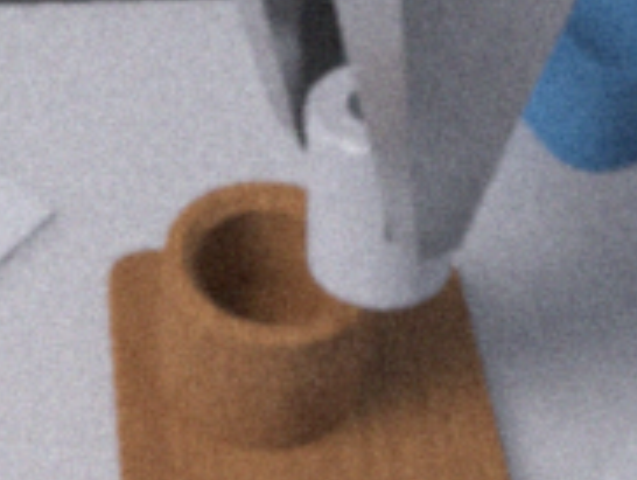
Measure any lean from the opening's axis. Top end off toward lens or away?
away
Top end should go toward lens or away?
toward
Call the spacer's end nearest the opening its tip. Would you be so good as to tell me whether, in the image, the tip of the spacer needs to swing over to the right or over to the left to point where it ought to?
It needs to swing 6° over to the left.
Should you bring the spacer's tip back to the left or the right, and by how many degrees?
The left, 6°
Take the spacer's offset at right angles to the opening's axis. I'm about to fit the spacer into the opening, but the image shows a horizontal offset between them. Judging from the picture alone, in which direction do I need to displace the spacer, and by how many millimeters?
Left, 14 mm.
